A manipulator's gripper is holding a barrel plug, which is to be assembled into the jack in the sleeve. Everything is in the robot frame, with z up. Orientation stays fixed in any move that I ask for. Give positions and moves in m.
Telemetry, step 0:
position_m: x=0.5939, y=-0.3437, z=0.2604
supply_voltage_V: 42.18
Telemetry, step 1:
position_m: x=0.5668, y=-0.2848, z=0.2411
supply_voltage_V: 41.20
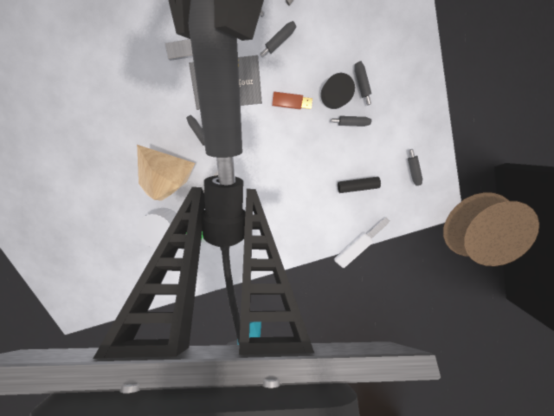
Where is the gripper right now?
x=0.5668, y=-0.2848, z=0.2411
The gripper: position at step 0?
x=0.5939, y=-0.3437, z=0.2604
